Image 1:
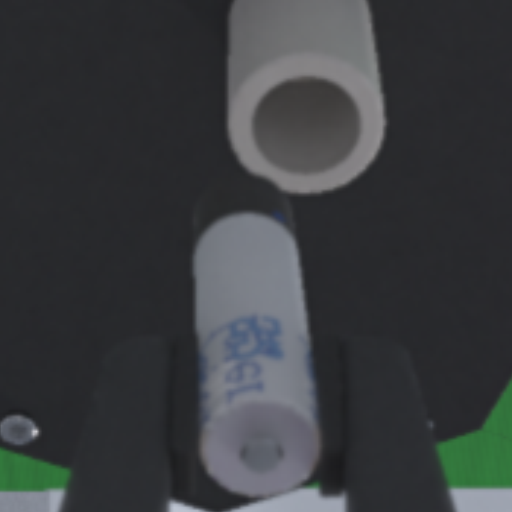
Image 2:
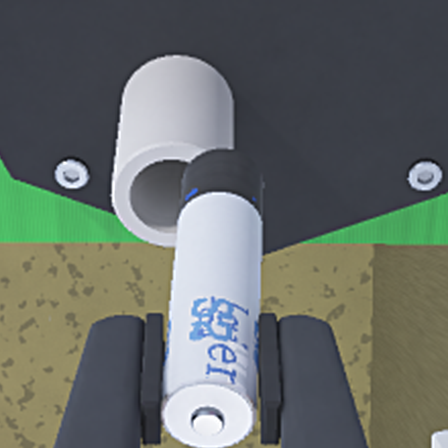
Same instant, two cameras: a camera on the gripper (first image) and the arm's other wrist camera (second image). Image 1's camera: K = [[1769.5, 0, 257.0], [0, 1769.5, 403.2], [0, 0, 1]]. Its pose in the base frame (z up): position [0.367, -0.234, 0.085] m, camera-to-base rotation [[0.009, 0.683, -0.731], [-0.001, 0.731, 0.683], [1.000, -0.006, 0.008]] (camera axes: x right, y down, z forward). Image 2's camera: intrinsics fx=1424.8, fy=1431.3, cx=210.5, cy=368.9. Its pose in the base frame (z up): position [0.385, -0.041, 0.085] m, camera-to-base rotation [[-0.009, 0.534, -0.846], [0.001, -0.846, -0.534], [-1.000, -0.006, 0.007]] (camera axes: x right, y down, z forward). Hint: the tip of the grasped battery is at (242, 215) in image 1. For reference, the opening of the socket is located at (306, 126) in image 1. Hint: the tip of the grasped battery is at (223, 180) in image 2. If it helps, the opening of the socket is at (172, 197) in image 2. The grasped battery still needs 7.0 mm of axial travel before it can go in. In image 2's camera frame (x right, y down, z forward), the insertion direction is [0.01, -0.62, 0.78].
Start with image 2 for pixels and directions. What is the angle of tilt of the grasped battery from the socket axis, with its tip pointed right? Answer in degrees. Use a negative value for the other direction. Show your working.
Tip at (223, 180)
30 mm back along its center line: (213, 331)
If it were straight, that would be at (222, 319)
The difference has a component of 8.3 px left
At about 8.76 px/mm, that's 8.3 / 8.76 = 0.9 mm
Its back end leans asin(0.9 / 30) = 2° that way, so its tip points right
So: 2
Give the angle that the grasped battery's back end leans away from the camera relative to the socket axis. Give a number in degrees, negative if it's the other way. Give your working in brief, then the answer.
If it were straight, the grasped battery would be seen about 31° from end-on
It's seen about 35° from end-on
Its back end leans 35 - 31 = 4° away from the camera, so its tip points towards the camera
So: 4
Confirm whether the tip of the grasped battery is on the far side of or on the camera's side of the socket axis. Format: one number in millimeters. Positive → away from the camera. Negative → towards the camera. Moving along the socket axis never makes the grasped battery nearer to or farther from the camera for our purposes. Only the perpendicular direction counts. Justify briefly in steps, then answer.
Image 2: tip at (223, 180), socket at (172, 197)
Image 1: tip at (242, 215), socket at (306, 126)
Let g be the gap along the axis, d the offset away from image 2's camera, and s the offset to the right in image 2
s ≈ 6.7 mm
In image 2 it looks -2.5 mm out along the axis: 0.53 g + 0.85 d - 0.03 s = -2.5
In image 1 it looks 8.8 mm out along the axis: 0.47 g - 0.88 d - 0.1 s = 8.8
Solving: g = 7.0 mm, d = -7.0 mm
So: -7.0
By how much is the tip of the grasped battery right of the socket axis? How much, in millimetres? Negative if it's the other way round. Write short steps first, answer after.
Tip at (223, 180), socket at (172, 197)
Gap along the axis ≈ 7.0 mm
Pushed straight in, it lands at (223, 153)
Its miss has a component of 49.2 px right
Scale that way ≈ 7.38 px/mm
Offset = 49.2 / 7.38 = 6.7 mm
So: 6.7
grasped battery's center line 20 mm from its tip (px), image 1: (250, 309)
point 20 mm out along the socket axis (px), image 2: (167, 281)
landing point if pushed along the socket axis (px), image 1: (242, 182)
